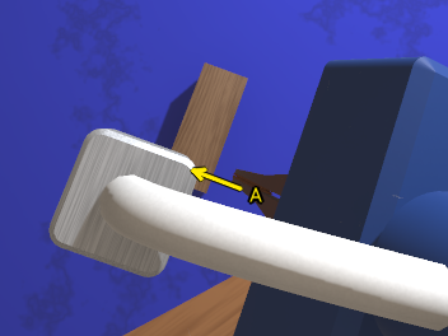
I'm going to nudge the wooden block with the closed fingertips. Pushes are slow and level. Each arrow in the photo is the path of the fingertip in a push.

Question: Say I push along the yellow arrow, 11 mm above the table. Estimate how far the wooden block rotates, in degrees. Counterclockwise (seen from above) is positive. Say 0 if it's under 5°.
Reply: -17
